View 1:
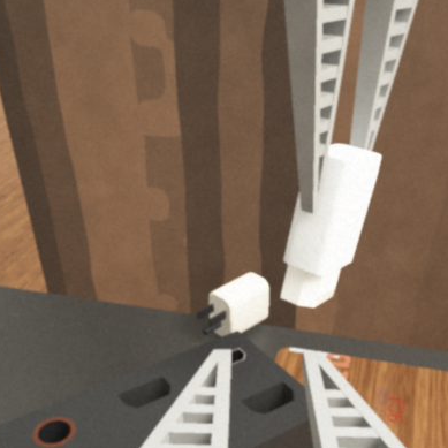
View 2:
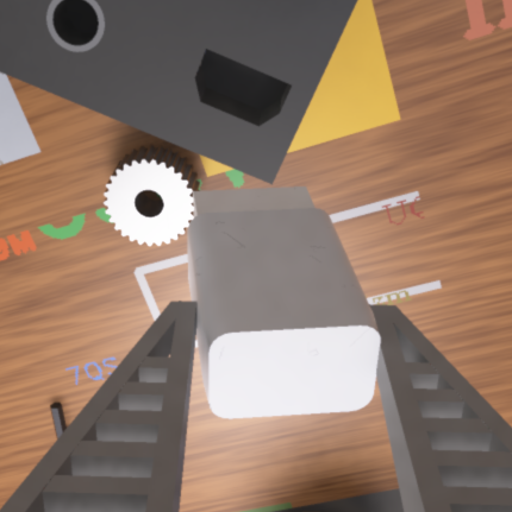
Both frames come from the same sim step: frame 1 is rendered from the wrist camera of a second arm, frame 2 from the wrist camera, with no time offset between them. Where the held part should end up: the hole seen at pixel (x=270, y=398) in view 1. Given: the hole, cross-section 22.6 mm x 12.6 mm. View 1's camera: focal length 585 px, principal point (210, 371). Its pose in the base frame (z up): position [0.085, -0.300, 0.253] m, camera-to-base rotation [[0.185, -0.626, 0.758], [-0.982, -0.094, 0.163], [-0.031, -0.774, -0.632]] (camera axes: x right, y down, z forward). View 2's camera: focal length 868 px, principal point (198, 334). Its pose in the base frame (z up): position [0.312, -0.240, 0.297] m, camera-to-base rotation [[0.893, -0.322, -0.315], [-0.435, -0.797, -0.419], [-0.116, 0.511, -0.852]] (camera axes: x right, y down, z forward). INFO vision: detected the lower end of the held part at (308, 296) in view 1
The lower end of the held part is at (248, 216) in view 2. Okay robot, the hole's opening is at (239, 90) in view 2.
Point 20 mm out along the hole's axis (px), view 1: (272, 362)
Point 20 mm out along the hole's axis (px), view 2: (232, 115)
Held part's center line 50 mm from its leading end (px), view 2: (291, 367)
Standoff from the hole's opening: 52 mm
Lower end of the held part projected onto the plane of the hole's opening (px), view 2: (262, 134)
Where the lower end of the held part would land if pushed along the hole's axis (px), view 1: (299, 400)
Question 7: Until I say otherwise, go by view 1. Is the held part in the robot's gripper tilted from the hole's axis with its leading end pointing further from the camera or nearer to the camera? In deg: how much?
Nearer, 8.2 deg
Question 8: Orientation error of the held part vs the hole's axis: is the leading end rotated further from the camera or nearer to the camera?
Nearer
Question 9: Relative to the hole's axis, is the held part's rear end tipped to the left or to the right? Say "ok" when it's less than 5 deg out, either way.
Right
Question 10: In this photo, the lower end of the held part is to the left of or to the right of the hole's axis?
Right
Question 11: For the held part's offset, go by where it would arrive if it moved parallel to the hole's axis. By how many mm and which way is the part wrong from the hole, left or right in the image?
12 mm right
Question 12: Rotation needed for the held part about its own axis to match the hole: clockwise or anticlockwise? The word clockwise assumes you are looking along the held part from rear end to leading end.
Clockwise
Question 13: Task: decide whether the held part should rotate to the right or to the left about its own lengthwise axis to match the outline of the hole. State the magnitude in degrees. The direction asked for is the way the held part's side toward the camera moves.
Left, 21.5 deg
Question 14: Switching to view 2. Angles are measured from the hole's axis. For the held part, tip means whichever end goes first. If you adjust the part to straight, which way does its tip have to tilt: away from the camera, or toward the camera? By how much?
Away from the camera, 2.1 degrees
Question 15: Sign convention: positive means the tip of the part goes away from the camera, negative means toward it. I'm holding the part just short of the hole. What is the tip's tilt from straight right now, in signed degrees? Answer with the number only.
-2.1
